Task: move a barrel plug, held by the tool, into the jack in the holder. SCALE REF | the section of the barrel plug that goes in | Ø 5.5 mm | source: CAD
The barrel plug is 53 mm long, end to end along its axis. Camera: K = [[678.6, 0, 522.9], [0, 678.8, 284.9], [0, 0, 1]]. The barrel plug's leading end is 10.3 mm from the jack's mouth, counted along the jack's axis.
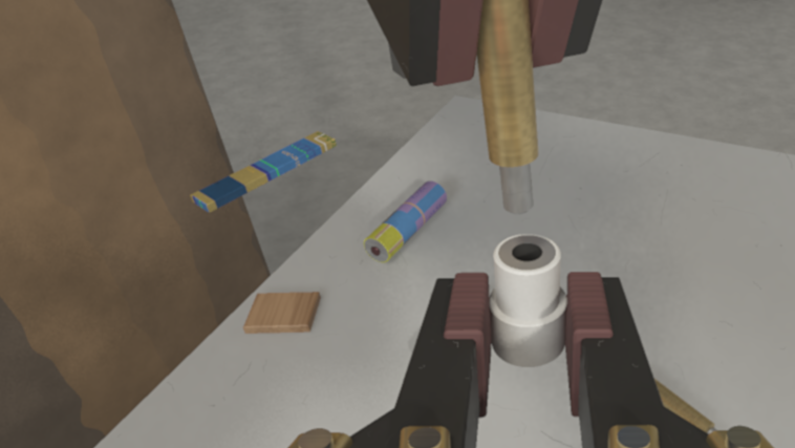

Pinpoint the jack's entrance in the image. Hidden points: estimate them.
(527,252)
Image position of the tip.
(518,208)
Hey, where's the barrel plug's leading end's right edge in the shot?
(529,208)
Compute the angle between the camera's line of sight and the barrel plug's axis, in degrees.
58.0
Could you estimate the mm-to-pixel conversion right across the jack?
5.2
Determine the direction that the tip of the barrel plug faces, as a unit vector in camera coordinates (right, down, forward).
[0.08, 0.78, 0.62]
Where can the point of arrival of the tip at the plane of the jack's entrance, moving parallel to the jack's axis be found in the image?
(519,253)
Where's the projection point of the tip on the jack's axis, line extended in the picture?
(526,207)
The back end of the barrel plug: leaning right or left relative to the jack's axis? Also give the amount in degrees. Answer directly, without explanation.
3.4 deg left
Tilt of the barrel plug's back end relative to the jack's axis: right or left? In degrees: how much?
3.4 deg left
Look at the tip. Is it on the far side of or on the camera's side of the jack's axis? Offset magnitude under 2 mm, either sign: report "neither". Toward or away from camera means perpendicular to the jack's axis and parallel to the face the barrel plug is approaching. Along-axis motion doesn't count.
neither
